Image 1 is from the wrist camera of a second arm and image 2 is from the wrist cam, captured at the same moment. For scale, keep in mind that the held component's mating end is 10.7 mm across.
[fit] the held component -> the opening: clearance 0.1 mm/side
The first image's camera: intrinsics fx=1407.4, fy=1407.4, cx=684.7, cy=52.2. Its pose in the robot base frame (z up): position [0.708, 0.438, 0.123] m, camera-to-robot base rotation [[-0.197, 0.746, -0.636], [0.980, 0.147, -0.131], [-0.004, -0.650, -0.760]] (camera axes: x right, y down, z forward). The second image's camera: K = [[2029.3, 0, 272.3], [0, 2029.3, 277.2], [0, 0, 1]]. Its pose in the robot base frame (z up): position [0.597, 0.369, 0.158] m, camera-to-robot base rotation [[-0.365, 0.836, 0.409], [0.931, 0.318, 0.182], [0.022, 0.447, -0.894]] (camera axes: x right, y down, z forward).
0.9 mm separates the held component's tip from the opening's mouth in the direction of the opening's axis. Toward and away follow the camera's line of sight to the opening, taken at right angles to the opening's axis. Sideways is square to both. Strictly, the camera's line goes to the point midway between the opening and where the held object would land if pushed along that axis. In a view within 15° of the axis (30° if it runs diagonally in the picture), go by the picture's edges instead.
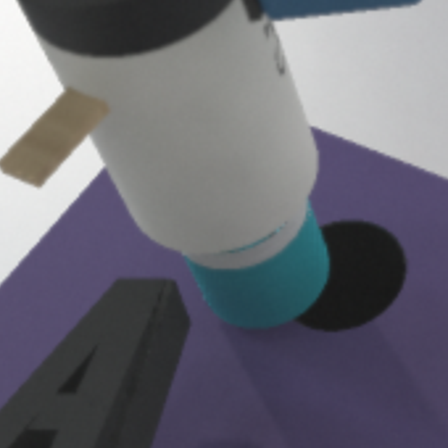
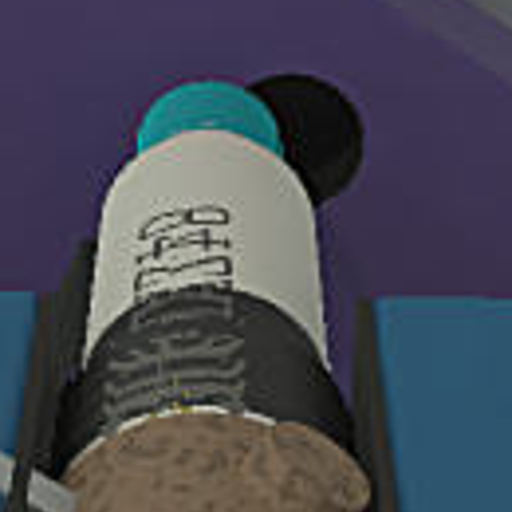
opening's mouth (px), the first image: (341, 274)
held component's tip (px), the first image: (268, 276)
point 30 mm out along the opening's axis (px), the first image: (261, 49)
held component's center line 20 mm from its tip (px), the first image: (207, 136)
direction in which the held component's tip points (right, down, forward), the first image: [0.00, 0.65, 0.76]
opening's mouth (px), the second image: (290, 144)
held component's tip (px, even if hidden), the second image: (209, 145)
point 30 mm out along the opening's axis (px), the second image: (304, 331)
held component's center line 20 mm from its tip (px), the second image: (207, 263)
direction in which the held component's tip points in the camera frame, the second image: [-0.02, -0.45, 0.89]
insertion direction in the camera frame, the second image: [-0.02, -0.45, 0.89]
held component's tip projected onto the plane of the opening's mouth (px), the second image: (209, 141)
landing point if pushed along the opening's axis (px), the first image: (270, 281)
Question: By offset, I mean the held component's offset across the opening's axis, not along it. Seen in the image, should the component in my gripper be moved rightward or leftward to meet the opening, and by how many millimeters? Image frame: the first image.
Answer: Rightward, 5.7 mm
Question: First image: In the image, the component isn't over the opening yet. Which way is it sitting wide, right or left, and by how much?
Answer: Left, 5.7 mm
